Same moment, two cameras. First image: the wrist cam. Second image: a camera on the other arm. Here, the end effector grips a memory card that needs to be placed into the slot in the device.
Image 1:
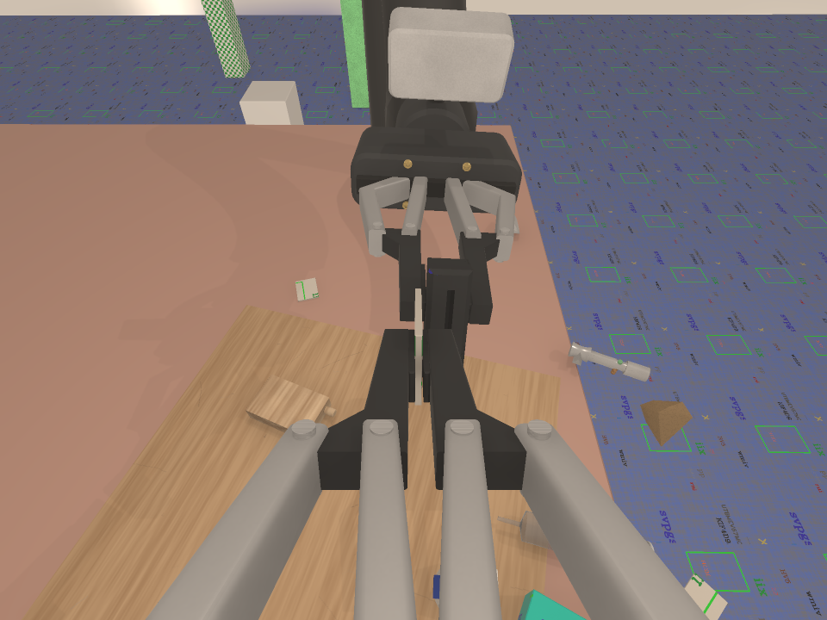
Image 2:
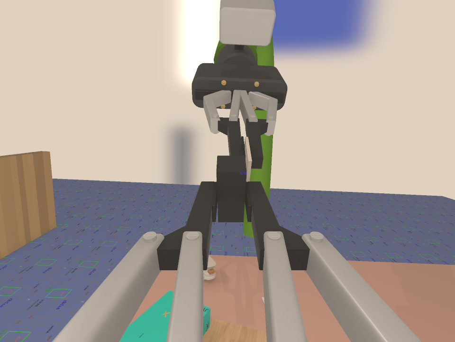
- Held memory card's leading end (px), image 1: (417, 319)
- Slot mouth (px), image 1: (448, 322)
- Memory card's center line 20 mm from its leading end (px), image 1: (418, 349)
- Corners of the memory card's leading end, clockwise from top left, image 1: (415, 288), (421, 288), (420, 348), (414, 348)
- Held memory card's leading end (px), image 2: (248, 177)
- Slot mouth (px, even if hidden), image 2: (230, 180)
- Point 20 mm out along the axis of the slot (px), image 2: (229, 161)
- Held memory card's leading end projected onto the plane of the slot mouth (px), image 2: (248, 179)
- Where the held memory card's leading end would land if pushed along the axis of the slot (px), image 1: (417, 318)
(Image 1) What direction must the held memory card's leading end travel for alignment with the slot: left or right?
Right
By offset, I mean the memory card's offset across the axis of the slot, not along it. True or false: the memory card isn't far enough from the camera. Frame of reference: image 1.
True
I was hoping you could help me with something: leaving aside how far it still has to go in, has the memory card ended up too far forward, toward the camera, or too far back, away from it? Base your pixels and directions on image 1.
forward
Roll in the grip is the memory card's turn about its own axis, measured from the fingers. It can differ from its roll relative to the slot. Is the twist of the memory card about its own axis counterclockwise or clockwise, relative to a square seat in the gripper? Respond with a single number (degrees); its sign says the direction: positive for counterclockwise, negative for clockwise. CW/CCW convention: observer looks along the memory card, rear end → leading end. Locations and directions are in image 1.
0
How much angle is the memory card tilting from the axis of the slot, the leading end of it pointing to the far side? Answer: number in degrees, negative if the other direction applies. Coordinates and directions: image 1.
-5
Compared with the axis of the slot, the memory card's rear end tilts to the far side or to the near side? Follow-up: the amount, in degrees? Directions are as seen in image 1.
5 degrees to the far side
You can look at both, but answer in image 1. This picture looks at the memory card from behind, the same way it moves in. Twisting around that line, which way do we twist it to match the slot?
Clockwise.
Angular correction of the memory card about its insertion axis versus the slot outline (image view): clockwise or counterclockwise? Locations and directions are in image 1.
clockwise
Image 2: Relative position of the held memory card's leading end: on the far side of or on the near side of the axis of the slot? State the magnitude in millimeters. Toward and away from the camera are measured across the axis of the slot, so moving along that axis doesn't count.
0.3 mm to the near side
